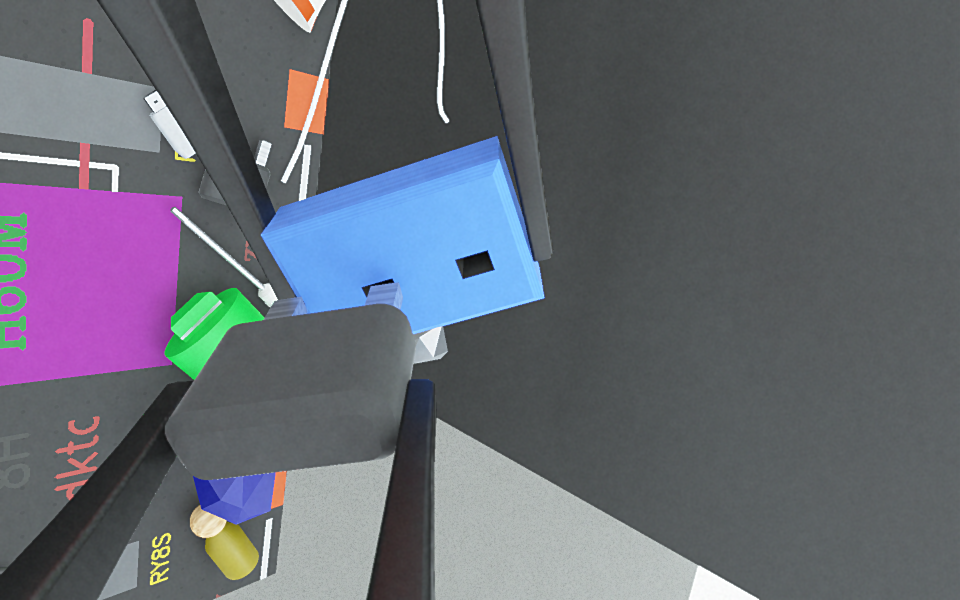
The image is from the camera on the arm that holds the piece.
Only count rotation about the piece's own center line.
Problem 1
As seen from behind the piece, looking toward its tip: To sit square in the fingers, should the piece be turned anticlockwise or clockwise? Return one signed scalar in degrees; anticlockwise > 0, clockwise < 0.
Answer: -9

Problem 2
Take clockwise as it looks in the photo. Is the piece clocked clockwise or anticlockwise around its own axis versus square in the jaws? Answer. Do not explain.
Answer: anticlockwise

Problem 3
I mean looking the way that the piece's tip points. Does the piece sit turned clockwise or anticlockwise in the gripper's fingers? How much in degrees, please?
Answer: anticlockwise, 9°
